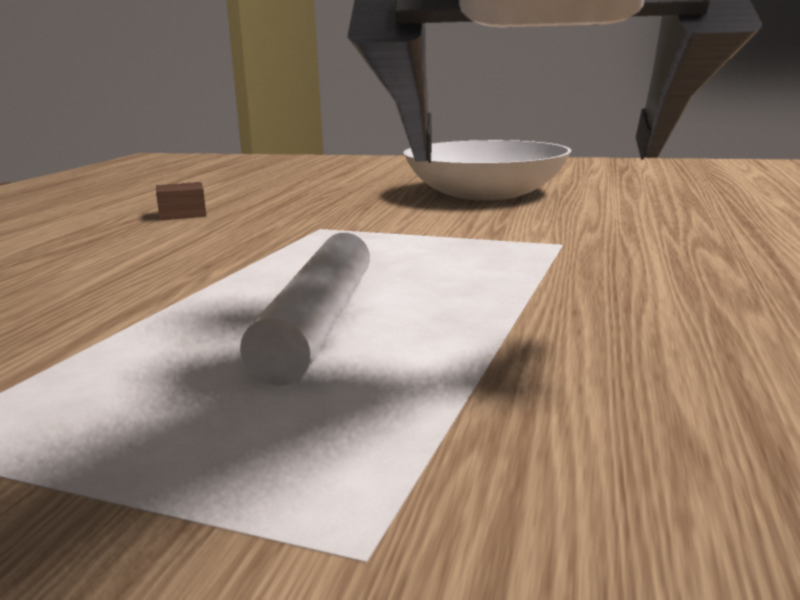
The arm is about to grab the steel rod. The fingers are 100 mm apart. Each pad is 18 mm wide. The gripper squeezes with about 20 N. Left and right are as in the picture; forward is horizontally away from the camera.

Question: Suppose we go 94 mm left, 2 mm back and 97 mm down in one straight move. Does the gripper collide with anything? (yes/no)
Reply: yes
